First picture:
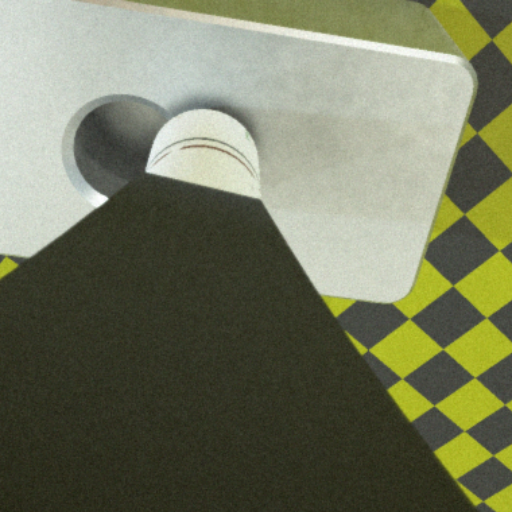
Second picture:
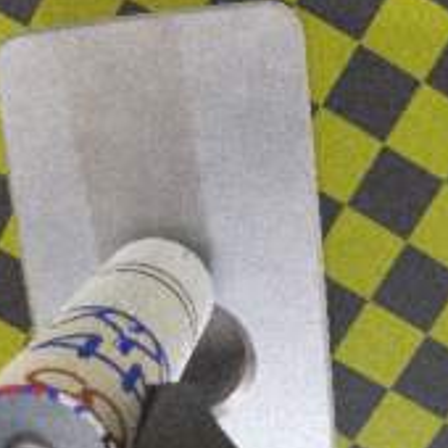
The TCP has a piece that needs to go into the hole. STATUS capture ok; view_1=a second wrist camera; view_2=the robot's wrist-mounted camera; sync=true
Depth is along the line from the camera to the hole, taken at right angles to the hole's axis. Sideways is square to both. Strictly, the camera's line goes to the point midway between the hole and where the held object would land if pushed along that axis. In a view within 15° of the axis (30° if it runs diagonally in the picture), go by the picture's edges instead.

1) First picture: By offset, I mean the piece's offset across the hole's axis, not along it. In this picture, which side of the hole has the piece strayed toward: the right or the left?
It has strayed toward the right.
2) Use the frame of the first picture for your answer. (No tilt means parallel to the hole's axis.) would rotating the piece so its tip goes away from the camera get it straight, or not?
no
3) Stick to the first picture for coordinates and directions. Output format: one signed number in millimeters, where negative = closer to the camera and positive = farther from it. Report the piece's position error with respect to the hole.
-6
